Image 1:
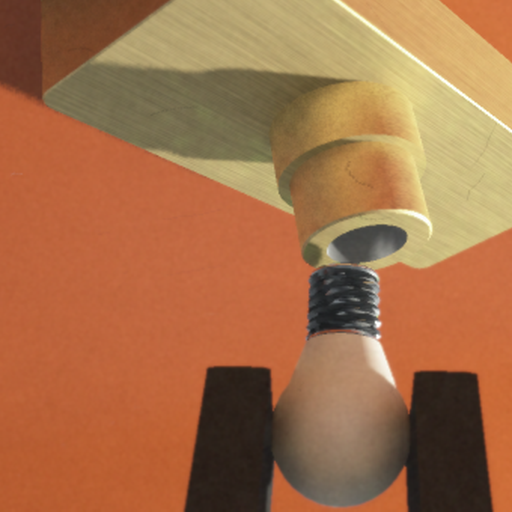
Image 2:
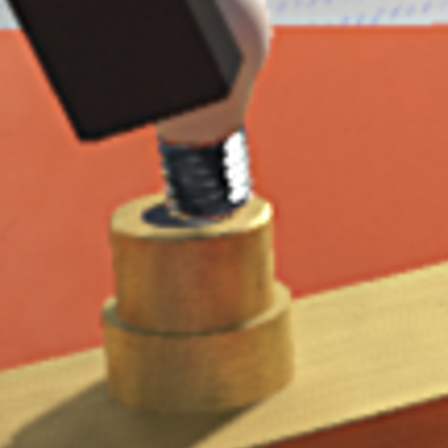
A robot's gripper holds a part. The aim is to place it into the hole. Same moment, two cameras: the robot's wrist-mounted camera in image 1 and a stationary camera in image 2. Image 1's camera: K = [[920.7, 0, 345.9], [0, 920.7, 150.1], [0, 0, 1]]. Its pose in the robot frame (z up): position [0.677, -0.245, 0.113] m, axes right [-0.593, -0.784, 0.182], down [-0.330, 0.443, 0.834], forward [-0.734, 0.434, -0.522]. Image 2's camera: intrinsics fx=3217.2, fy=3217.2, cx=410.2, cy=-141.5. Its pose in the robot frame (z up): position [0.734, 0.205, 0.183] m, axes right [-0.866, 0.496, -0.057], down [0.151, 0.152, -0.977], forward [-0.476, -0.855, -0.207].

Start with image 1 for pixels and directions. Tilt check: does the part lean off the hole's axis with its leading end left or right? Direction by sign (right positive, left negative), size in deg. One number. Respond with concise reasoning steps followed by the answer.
Leading end at [344, 276]
30 mm back along its center line: [340, 463]
If it were straight, that would be at [381, 460]
The difference has a component of 41.0 px left
At about 6.77 px/mm, that's 41.0 / 6.77 = 6.1 mm
Its rear end leans asin(6.1 / 30) = 12° that way, so its leading end points right
So: 12
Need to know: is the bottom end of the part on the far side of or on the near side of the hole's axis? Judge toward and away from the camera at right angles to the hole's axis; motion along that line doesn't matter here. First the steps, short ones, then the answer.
Image 1: leading end at [344, 276], hole at [367, 244]
Image 2: leading end at [208, 200], hole at [189, 212]
Let g be the gap along the axis, d the offset away from image 1's camera, and s the offset to the right in image 1
s ≈ -4.8 mm
In image 1 it looks 4.3 mm out along the axis: 0.9 g + 0.43 d + 0.01 s = 4.3
In image 2 it looks 2.7 mm across the axis (right is positive): 0.99 d + 0.12 s = 2.7
Solving: g = 3.3 mm, d = 3.3 mm
So: Far side
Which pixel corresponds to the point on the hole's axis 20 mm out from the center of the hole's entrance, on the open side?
[392, 361]
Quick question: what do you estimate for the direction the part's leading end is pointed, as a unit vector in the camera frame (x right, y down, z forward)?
[0.02, -0.85, 0.52]
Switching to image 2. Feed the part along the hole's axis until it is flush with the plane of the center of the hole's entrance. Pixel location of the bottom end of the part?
[210, 222]
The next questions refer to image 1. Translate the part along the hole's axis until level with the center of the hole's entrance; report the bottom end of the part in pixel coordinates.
[341, 259]
